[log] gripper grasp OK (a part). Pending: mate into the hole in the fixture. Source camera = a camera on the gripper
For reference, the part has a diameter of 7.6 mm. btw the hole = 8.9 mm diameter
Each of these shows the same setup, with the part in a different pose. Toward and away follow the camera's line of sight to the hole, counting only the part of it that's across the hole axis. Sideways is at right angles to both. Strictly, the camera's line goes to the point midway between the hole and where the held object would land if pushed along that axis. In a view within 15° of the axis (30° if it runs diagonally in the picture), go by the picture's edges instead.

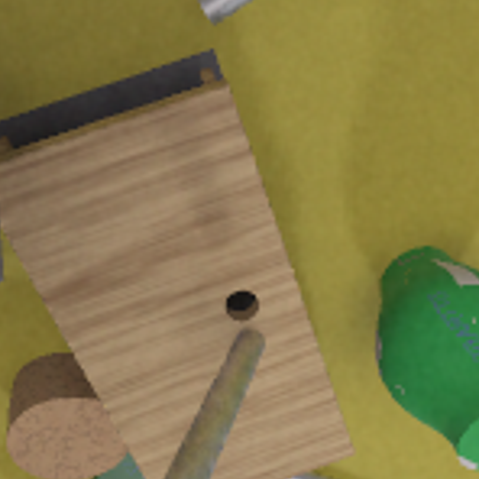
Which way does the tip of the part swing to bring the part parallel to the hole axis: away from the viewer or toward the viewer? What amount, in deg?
13.9° toward
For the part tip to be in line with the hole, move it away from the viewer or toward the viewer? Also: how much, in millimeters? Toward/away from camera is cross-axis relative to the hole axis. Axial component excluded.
3.9 mm toward
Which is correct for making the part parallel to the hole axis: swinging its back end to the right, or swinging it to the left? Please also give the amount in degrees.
14.4° right
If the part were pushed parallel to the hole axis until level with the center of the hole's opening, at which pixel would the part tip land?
(244, 319)
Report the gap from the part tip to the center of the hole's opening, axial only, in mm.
11.9

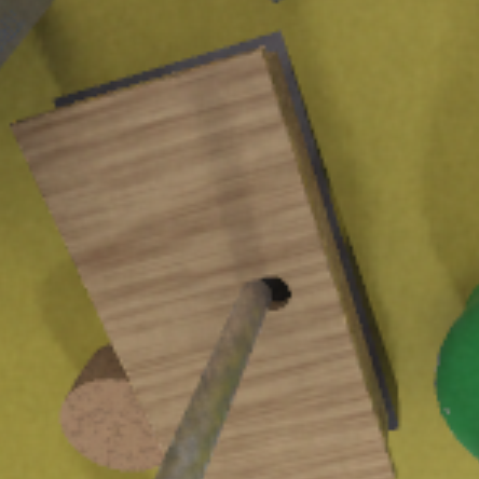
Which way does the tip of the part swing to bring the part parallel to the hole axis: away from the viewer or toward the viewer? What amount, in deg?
1.4° away
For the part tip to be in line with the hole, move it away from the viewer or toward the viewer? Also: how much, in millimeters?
1.9 mm toward
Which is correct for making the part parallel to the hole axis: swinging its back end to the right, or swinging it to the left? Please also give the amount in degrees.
0.1° right
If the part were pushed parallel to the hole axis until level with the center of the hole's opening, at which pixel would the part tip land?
(256, 294)
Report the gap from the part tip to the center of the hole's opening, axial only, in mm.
0.4

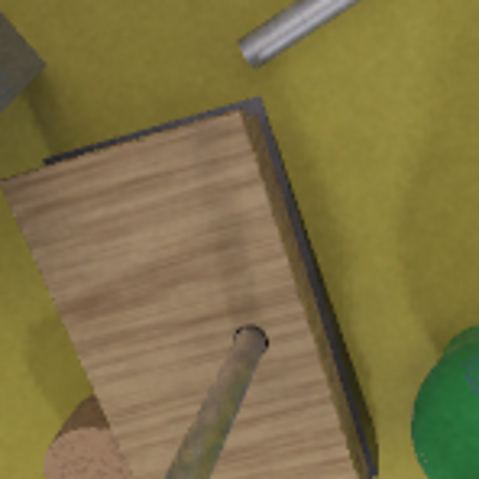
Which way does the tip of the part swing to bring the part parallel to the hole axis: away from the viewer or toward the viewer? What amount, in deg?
0.0°
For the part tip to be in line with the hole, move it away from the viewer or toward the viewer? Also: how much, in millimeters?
0.0 mm
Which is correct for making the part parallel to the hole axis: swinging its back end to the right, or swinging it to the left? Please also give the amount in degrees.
0.0°
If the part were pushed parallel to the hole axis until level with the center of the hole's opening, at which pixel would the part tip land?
(251, 341)
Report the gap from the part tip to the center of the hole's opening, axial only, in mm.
0.2

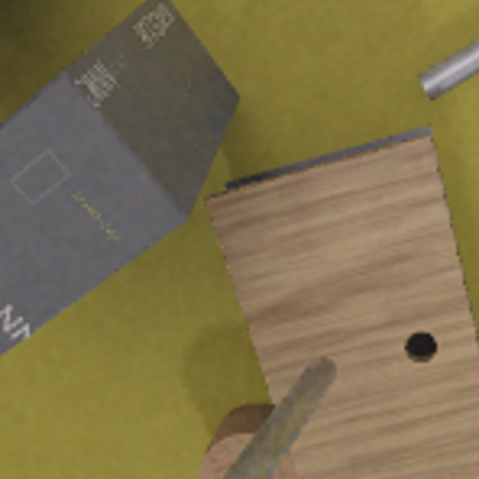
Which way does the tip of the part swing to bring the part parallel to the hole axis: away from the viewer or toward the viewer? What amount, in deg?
1.1° away
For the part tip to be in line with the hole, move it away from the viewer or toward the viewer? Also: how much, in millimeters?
4.0 mm toward
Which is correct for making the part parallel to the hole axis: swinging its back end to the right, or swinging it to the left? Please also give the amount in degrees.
7.4° right
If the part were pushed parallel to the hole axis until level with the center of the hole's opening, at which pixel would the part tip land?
(329, 349)
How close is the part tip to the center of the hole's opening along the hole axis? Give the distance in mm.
Hard to tell at this size: roughly 12 to 38 mm. A closer look would help.

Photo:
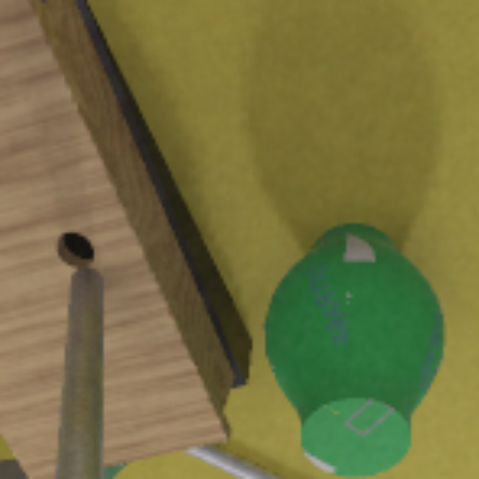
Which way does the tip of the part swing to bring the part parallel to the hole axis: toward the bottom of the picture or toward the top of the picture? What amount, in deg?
0.5° up
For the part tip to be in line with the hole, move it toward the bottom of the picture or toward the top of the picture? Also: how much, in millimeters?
6.7 mm up
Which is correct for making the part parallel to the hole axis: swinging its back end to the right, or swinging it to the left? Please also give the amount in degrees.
15.4° left
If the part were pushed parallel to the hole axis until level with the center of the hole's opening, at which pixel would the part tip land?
(91, 276)
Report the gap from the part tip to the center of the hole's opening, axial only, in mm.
3.2

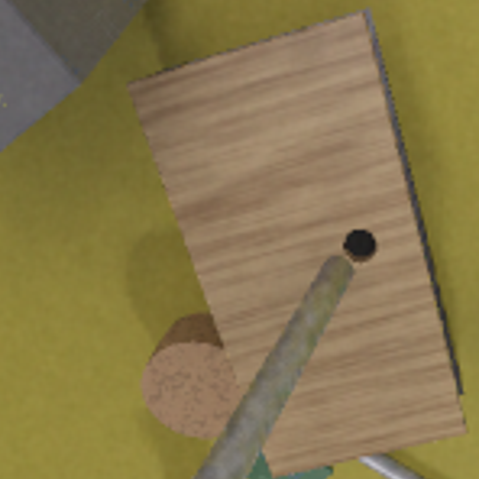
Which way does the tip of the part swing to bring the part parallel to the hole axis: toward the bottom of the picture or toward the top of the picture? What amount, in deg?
8.5° down
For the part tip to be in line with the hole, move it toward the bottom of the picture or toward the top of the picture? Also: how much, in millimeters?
0.0 mm
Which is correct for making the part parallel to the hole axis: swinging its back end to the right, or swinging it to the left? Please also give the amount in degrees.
9.5° right
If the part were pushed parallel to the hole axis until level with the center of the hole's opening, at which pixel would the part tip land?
(345, 245)
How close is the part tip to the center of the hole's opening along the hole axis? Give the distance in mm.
Hard to tell from nearly end-on: roughly 17 to 42 mm. A side view would settle it.

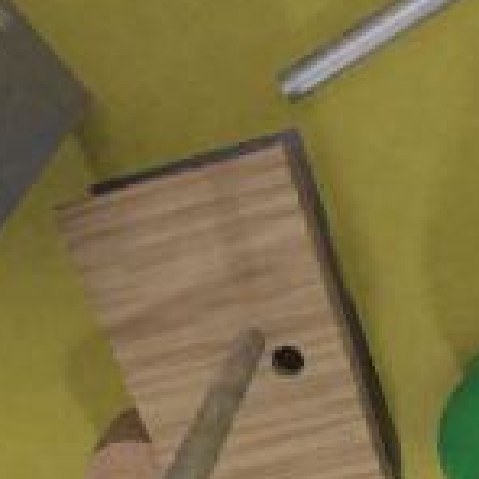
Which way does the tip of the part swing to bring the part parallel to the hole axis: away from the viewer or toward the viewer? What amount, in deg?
0.0°
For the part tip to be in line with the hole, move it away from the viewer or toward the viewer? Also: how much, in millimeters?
4.5 mm away
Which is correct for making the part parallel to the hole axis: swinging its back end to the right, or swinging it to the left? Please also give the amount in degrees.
0.0°
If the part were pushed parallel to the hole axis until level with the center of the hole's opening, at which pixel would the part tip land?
(256, 331)
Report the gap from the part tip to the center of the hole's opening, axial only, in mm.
8.4

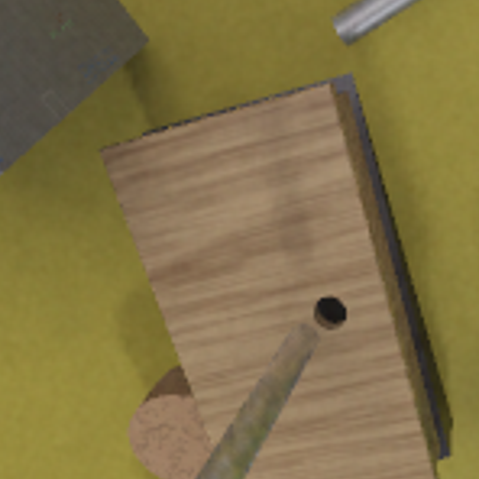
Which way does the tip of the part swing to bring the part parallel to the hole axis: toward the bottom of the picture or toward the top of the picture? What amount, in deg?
1.1° down
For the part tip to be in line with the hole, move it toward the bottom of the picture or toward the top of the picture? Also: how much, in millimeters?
3.6 mm up
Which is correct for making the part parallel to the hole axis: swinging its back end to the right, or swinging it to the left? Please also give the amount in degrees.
0.4° left
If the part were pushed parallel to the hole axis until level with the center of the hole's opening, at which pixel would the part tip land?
(311, 326)
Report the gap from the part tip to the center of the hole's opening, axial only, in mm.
9.7
